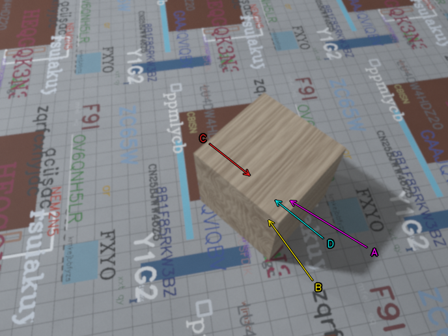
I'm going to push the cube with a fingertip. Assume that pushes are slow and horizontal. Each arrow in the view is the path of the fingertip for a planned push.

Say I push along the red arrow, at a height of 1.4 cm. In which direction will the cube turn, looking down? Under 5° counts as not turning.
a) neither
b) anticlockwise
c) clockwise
a

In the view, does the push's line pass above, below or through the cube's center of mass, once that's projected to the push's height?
Through it

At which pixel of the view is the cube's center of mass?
(266, 176)

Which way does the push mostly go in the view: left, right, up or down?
right

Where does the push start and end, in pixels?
From (209, 143) to (249, 175)
